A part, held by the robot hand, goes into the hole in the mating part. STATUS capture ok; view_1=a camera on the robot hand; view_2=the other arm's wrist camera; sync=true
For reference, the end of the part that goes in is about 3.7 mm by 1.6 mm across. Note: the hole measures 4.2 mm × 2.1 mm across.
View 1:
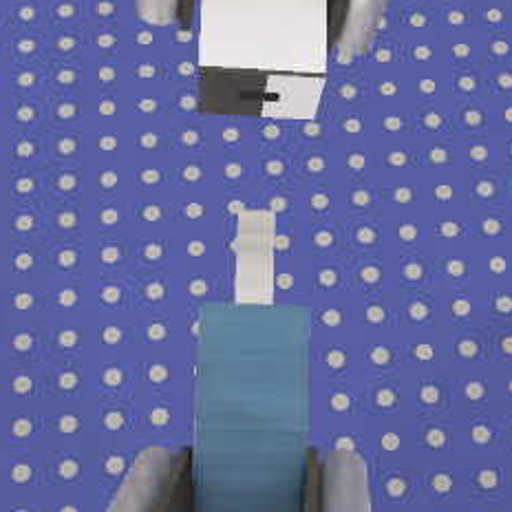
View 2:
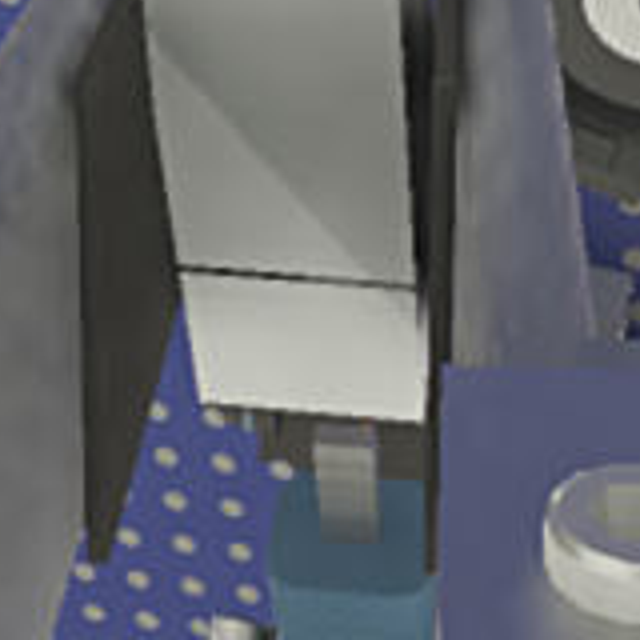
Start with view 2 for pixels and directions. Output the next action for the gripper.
Move the part 1 mm left and 2 mm towards the camera. Then guide it straight in.
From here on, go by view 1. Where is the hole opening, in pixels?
(259, 96)
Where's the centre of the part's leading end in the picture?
(255, 211)
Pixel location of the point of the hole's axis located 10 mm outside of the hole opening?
(257, 188)
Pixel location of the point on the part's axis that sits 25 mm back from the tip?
(249, 457)
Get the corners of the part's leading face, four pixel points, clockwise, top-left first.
(238, 208), (274, 210), (273, 215), (237, 213)
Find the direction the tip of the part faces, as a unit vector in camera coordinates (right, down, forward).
[0.01, -0.97, 0.22]
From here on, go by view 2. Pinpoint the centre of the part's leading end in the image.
(344, 434)
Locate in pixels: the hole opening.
(326, 338)
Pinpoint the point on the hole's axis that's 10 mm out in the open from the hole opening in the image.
(336, 442)
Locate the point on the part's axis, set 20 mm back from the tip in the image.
(361, 612)
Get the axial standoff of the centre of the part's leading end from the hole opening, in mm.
12 mm
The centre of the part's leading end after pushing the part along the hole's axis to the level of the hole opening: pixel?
(332, 312)
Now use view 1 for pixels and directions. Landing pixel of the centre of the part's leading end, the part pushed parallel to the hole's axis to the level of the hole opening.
(258, 103)
